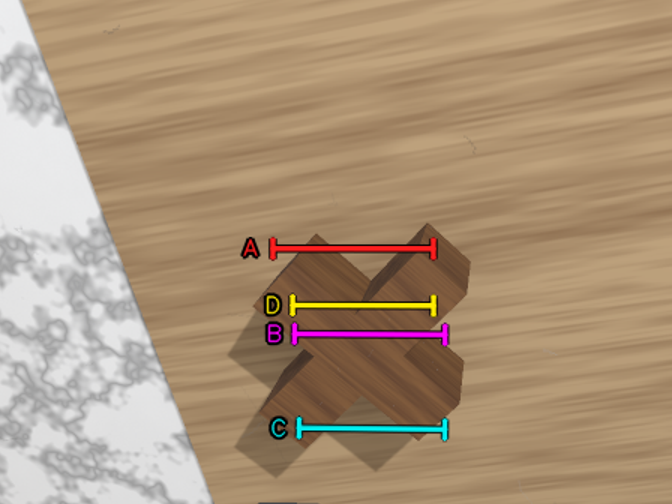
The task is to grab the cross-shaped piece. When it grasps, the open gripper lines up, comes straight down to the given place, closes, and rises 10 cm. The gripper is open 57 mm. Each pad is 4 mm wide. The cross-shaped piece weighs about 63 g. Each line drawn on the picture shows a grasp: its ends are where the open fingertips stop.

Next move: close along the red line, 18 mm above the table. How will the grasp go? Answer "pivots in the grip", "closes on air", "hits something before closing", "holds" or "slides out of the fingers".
hits something before closing
